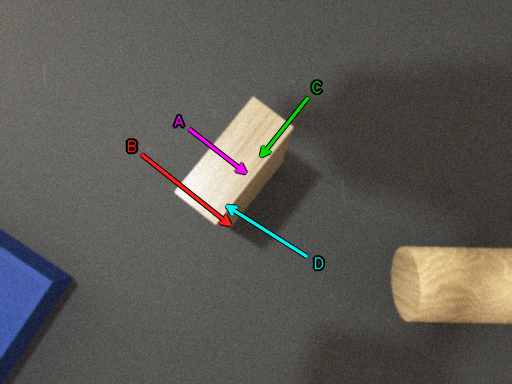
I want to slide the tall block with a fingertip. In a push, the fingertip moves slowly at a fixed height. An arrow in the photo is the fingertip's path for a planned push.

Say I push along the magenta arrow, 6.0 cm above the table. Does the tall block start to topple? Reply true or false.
true

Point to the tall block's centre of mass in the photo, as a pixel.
(239, 174)
